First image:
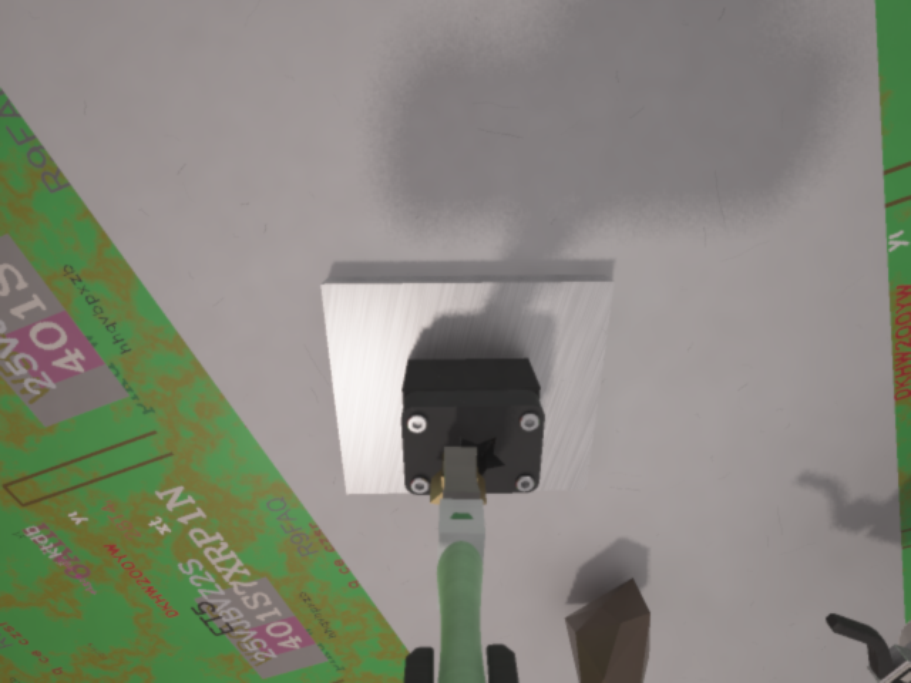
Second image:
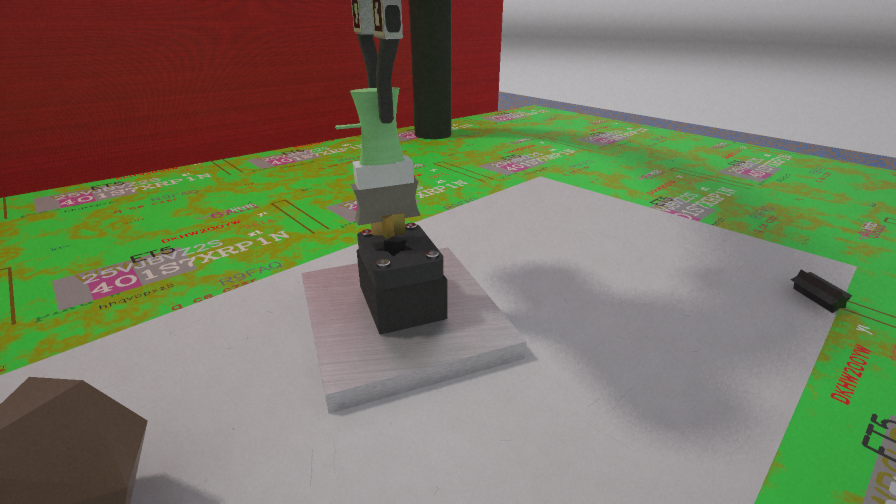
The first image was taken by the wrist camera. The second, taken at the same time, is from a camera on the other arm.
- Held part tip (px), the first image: (458, 470)
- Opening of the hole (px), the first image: (477, 458)
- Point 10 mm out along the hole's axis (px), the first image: (479, 477)
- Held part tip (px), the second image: (389, 232)
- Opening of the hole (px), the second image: (394, 247)
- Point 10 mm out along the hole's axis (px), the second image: (393, 229)
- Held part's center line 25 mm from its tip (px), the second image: (385, 187)
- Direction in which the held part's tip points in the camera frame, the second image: [0.02, 0.89, 0.46]
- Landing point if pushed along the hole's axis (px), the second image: (390, 242)
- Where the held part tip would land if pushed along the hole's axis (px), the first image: (457, 459)
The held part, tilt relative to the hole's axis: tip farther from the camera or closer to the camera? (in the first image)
Closer
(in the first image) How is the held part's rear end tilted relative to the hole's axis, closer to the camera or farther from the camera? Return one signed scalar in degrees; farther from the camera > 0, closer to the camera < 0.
2
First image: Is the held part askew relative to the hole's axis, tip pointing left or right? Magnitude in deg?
1° right
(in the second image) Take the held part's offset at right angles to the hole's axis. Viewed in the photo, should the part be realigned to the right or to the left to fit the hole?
Right
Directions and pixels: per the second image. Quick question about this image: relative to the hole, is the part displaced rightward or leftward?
It's displaced leftward.
